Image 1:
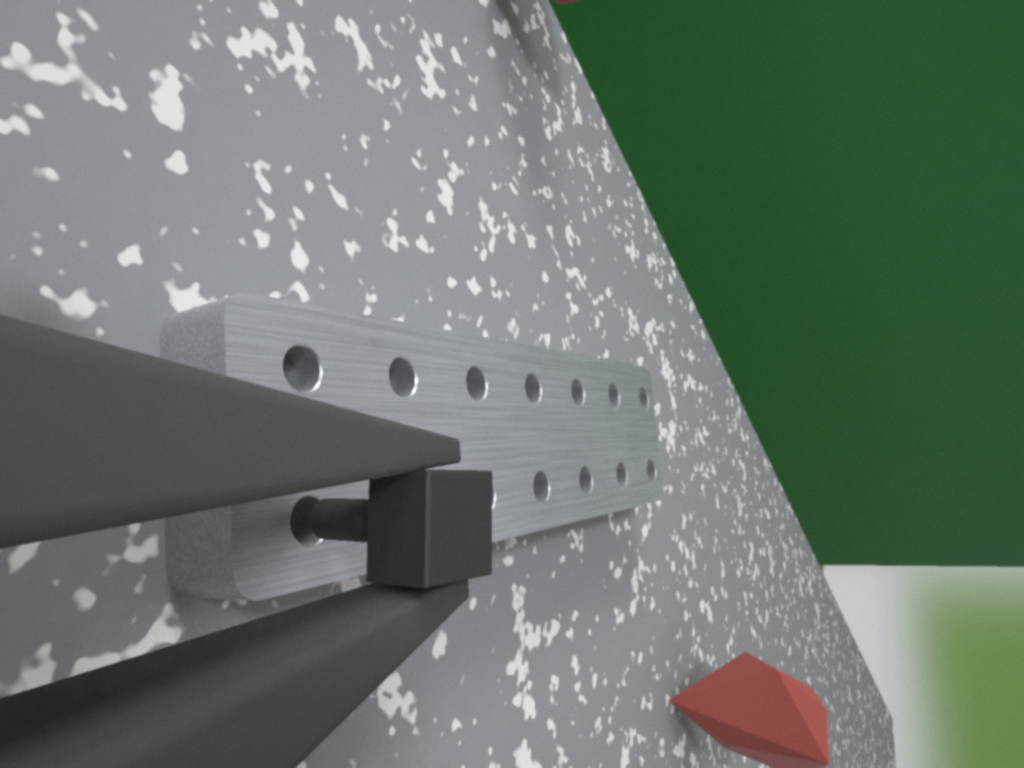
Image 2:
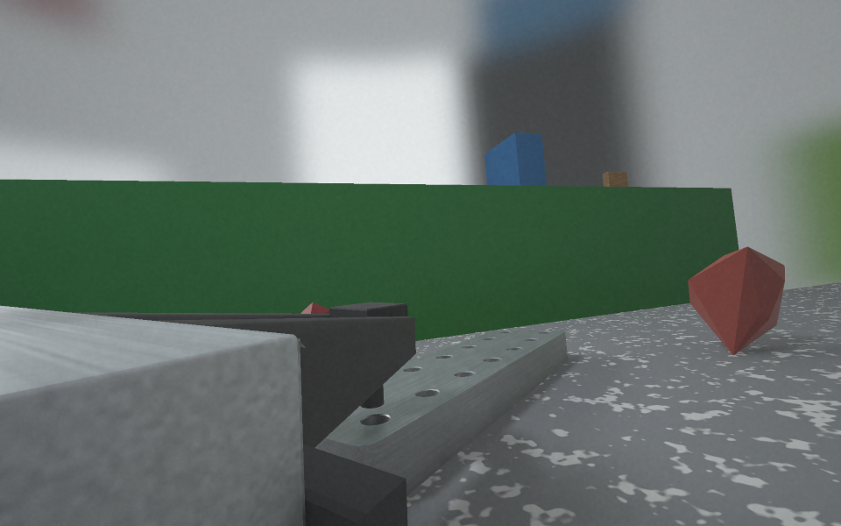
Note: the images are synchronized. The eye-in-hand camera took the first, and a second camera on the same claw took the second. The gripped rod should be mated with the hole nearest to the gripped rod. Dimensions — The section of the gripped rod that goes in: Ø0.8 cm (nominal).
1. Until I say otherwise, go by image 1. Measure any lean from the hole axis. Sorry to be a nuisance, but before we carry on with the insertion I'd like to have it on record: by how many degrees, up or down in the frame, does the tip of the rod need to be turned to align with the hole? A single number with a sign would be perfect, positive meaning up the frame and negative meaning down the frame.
-3°

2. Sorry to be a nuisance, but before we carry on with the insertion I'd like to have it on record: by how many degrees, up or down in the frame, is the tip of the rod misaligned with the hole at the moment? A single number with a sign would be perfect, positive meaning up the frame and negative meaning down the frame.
+3°

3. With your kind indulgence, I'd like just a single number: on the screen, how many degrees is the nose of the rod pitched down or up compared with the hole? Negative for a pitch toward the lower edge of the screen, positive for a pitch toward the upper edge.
+3°

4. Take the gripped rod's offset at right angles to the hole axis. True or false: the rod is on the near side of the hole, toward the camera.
True

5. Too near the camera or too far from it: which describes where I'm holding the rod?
Too near the camera.
